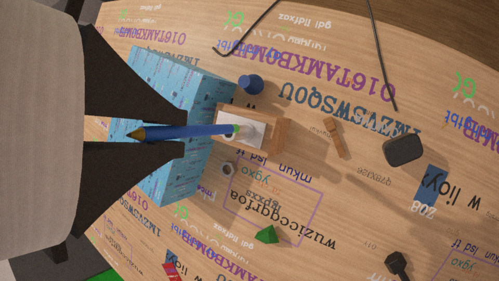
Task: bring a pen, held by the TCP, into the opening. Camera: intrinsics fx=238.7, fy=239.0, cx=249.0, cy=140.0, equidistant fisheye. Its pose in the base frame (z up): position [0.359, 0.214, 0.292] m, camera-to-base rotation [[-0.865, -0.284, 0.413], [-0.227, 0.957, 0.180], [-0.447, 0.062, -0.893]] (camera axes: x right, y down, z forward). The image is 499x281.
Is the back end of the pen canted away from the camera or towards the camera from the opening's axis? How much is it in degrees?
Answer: 4.0 degrees towards

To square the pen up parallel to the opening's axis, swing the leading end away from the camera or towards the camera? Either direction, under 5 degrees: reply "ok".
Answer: ok

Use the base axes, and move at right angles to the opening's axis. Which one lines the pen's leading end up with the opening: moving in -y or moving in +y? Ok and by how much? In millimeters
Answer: 6.4 mm +y

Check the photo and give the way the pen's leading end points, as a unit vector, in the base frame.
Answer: [0.07, 0.01, -1.00]

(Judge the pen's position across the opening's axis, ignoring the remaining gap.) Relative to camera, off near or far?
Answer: Near

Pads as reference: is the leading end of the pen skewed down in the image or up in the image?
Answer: Up

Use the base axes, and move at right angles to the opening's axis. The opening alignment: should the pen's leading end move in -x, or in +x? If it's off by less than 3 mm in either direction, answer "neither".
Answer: +x

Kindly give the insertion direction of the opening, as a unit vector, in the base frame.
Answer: [0.00, 0.00, -1.00]

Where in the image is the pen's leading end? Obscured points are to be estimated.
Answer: (236, 128)

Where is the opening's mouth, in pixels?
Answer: (228, 133)

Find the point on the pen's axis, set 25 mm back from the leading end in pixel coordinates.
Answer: (221, 129)

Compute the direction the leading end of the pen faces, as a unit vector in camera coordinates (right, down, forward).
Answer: [0.38, -0.07, 0.92]

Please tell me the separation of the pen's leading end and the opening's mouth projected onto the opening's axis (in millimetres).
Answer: 3.1

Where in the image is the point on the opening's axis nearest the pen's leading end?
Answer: (226, 133)

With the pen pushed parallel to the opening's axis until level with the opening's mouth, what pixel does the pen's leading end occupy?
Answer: (237, 128)

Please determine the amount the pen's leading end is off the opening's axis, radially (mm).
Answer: 10.5
